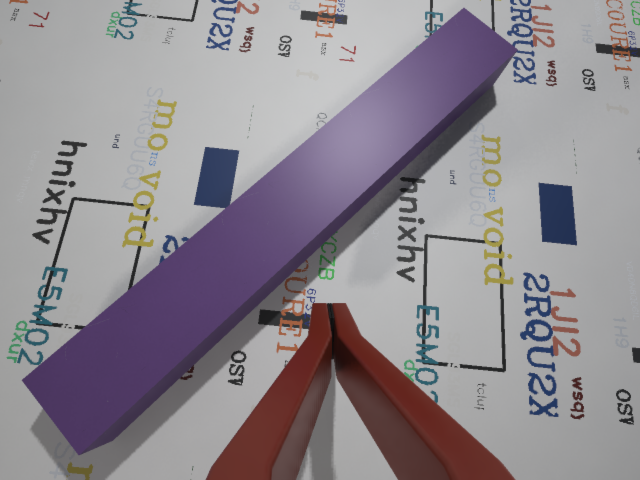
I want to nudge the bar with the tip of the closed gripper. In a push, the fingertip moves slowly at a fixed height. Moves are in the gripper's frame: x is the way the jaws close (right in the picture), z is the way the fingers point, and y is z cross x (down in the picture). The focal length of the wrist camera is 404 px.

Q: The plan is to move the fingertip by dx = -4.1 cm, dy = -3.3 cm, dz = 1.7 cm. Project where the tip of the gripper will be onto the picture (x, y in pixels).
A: (225, 229)

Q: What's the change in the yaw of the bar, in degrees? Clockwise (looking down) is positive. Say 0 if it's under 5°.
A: 17
